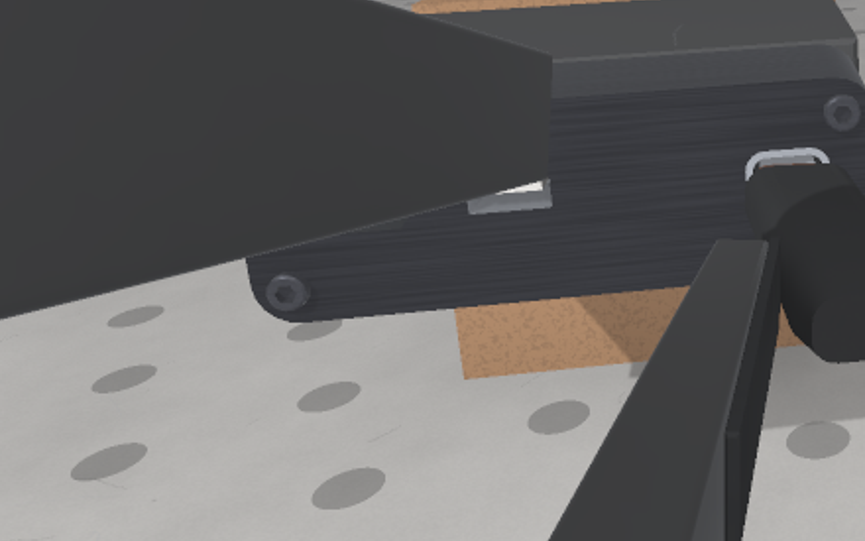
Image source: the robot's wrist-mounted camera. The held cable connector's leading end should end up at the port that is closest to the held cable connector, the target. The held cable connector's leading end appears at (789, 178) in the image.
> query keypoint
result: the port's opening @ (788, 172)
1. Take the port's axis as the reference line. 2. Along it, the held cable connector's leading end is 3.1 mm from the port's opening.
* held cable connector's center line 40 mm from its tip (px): (851, 291)
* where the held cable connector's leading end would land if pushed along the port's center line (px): (788, 172)
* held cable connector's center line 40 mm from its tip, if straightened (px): (806, 293)

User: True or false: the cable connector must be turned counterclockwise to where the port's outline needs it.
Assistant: True

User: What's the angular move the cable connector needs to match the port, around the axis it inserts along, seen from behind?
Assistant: 5 degrees counterclockwise

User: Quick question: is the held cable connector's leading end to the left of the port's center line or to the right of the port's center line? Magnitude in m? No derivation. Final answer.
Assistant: 0.0000 m

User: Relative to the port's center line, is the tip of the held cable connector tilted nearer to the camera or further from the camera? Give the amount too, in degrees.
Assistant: nearer, 1°
